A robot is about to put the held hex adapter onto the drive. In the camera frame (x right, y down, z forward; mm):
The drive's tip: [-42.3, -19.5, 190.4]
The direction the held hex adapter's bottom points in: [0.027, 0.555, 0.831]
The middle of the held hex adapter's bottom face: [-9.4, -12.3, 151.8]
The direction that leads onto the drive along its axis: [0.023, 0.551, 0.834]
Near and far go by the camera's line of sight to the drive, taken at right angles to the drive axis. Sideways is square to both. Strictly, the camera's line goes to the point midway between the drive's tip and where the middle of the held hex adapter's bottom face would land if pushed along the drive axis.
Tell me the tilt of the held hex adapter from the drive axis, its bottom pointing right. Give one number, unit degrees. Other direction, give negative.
0

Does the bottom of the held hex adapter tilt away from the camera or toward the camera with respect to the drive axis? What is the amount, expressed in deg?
0°

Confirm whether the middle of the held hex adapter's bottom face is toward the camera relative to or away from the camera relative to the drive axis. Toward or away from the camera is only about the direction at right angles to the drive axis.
Toward

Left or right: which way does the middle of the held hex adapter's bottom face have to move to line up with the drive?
Left
